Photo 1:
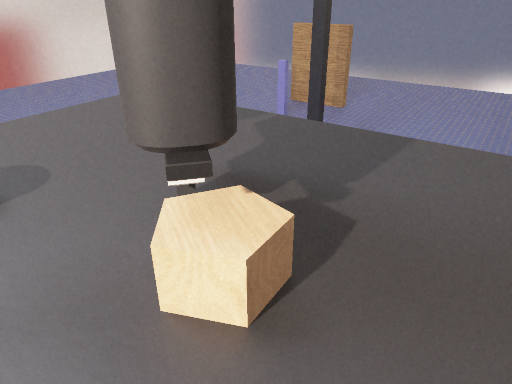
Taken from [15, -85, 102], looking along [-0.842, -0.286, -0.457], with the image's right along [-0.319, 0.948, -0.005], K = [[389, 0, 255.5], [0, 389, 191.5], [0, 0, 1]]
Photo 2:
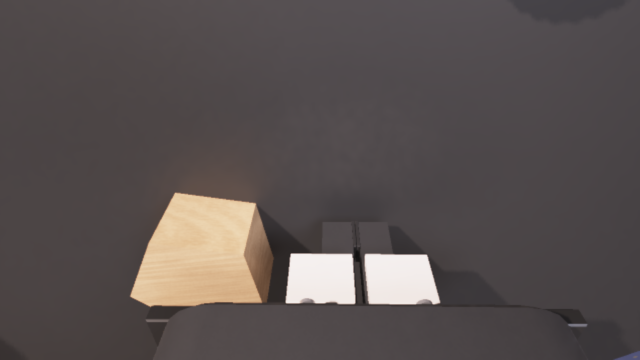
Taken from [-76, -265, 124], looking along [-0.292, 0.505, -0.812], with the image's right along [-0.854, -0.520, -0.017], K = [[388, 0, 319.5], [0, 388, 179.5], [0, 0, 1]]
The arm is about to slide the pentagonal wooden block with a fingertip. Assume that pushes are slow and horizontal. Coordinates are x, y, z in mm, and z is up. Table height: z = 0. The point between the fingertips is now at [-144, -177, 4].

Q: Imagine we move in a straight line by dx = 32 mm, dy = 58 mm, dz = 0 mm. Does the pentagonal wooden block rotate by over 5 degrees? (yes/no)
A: yes

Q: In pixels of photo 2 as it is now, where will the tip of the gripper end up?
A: [227, 278]

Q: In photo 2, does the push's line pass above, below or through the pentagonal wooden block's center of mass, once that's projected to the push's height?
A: Below it
